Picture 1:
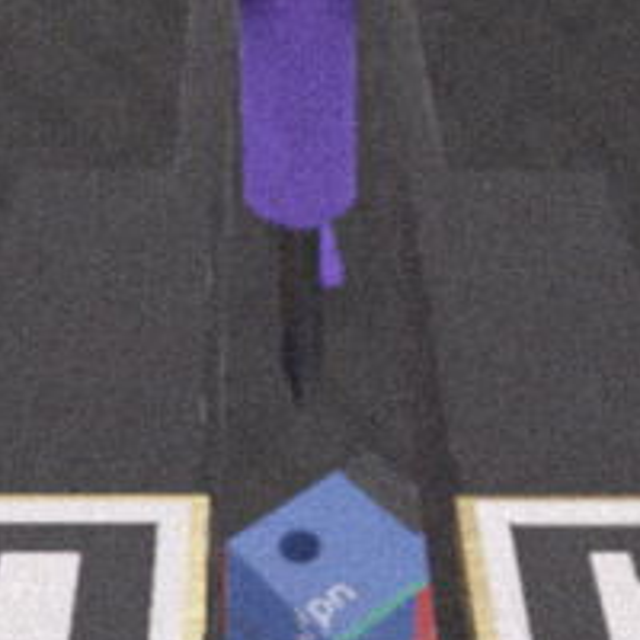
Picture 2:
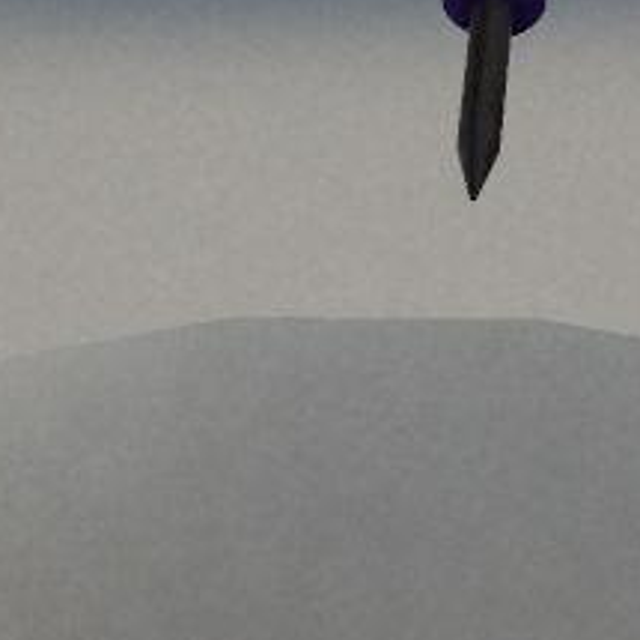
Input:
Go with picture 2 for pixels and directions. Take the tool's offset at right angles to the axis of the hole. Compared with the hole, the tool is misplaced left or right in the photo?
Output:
Left

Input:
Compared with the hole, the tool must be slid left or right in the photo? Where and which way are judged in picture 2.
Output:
Right

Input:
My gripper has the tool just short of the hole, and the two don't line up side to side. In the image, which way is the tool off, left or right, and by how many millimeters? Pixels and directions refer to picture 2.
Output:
Left, 3 mm

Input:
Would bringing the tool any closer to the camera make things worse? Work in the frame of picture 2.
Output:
Yes

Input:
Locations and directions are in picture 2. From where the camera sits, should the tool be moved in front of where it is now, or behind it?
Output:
behind
